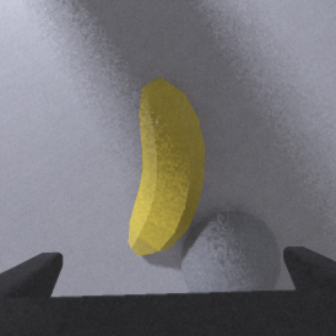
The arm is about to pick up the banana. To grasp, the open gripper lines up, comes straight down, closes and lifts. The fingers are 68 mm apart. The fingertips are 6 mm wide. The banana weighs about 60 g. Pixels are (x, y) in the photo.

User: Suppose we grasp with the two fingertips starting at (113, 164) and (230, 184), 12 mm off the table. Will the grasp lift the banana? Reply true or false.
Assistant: true
